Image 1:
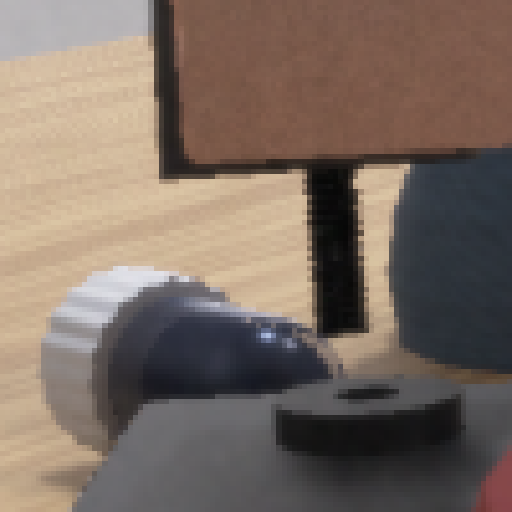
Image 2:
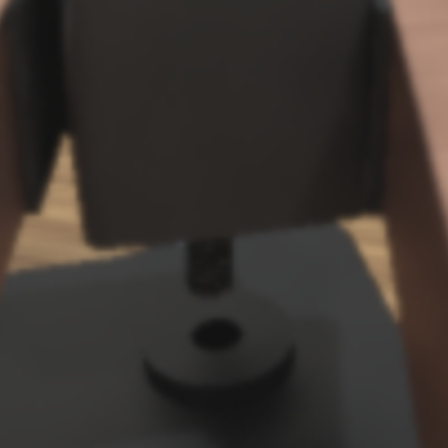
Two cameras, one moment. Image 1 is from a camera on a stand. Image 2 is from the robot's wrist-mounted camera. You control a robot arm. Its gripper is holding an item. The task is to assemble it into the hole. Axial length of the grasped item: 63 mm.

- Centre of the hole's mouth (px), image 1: (367, 394)
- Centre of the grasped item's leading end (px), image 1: (342, 333)
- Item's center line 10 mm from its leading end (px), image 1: (334, 234)
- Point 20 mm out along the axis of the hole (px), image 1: (353, 197)
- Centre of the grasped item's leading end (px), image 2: (210, 285)
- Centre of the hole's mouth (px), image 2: (217, 334)
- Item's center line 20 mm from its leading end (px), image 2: (205, 145)
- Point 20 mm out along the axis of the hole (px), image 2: (203, 203)
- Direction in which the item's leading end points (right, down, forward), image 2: [0.00, 0.94, 0.35]
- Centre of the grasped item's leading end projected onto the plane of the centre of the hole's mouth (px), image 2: (214, 324)
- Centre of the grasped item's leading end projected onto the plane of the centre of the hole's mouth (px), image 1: (346, 395)
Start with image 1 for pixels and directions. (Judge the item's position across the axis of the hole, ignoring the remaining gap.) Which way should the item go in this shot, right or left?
It should go right.
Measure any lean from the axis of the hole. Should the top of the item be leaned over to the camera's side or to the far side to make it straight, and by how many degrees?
To the camera's side, 3.2 degrees.
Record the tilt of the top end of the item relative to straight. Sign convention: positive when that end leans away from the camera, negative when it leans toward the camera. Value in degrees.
3.2°
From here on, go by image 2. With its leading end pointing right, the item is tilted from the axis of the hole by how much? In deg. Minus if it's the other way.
-3.1
